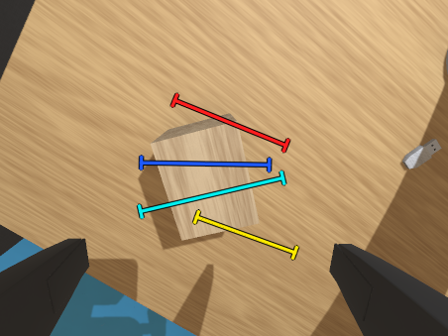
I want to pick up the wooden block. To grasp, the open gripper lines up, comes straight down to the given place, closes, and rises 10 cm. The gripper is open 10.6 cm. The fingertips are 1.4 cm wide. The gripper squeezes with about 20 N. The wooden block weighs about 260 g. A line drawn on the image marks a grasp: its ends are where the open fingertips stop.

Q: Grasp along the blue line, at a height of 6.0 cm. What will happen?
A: It's held firmly, and lifts cleanly.
